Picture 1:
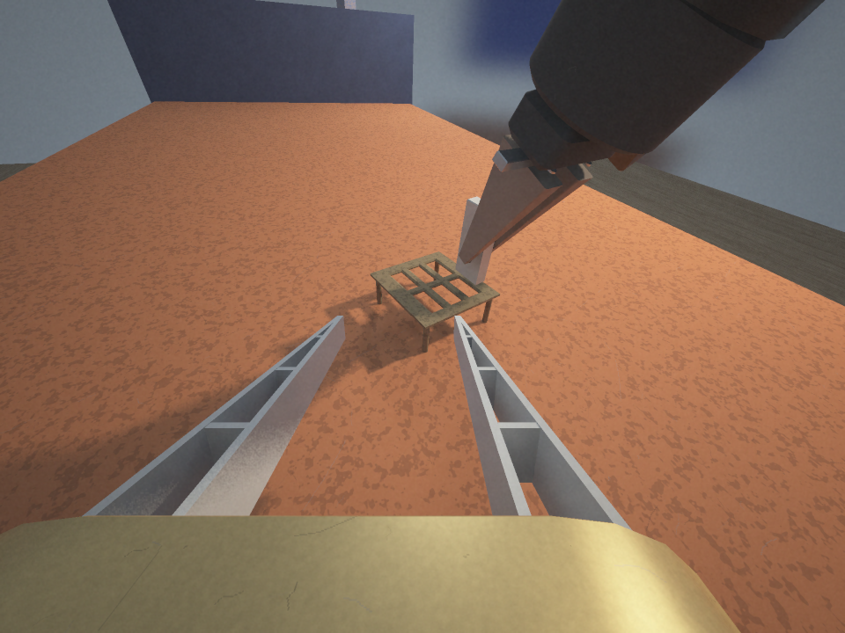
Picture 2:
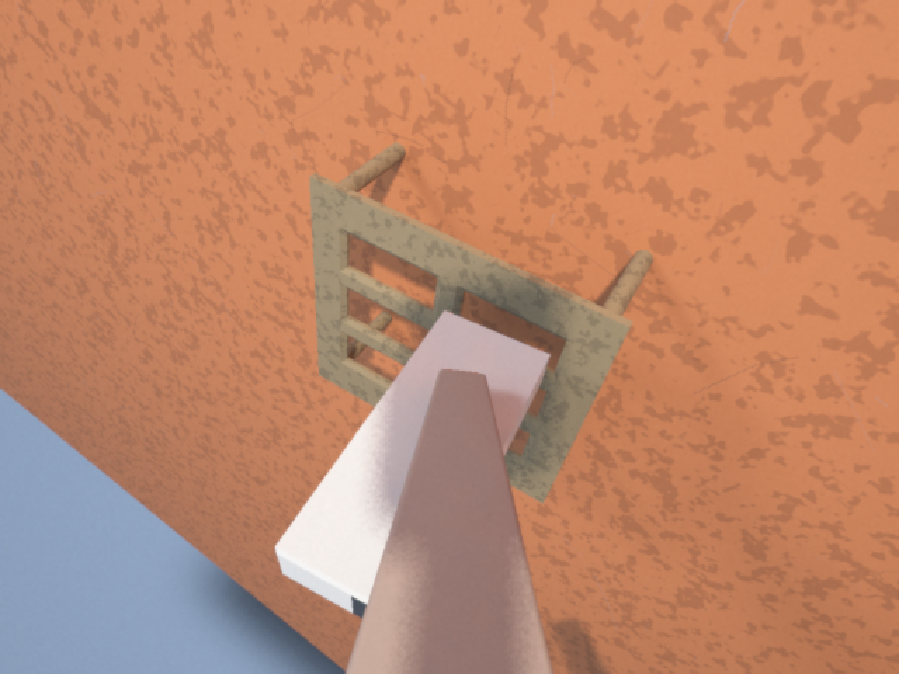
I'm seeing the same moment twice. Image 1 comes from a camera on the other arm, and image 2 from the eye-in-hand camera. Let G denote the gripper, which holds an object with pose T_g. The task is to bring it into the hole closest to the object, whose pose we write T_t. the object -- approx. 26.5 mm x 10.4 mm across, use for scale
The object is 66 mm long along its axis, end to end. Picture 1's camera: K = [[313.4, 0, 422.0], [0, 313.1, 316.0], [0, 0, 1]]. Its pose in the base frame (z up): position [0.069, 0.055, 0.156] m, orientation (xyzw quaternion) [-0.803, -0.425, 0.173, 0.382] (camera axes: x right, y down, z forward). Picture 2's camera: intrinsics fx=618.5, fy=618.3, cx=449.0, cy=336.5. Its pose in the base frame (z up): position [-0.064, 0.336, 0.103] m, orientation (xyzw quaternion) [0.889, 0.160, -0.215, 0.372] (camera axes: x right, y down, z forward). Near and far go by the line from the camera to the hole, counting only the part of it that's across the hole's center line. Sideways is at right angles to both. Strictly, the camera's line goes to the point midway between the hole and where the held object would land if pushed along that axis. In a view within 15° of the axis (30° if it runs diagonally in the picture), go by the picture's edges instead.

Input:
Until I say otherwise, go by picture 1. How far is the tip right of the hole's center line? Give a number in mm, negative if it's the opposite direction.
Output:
+3.3
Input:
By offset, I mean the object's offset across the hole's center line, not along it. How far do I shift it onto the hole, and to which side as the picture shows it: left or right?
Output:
3.3 mm to the left
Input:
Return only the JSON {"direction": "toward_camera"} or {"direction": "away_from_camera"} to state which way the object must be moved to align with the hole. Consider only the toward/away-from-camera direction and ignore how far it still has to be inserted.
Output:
{"direction": "toward_camera"}
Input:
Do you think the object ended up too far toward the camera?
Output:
No
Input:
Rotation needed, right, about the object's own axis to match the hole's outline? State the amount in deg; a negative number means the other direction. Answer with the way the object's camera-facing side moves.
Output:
-1.2
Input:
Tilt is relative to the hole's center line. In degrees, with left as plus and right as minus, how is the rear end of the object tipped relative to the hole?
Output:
-1.8°
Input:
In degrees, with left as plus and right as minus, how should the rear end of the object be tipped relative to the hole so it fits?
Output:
+1.8°
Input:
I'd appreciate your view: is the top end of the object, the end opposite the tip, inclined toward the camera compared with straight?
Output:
Yes
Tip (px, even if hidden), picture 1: (469, 275)
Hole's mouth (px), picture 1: (463, 285)
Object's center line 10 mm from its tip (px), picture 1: (471, 266)
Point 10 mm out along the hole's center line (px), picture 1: (465, 276)
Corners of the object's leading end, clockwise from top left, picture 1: (456, 270), (463, 266), (483, 281), (475, 285)
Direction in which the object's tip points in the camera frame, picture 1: [-0.06, 0.70, 0.71]
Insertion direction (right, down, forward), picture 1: [-0.05, 0.76, 0.65]
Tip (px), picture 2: (494, 345)
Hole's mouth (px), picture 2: (507, 334)
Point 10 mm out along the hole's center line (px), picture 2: (488, 358)
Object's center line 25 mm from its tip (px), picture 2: (447, 422)
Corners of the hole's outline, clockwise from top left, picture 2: (461, 292), (564, 343), (552, 375), (455, 326)
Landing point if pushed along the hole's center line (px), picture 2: (511, 322)
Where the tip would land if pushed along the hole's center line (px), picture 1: (467, 284)
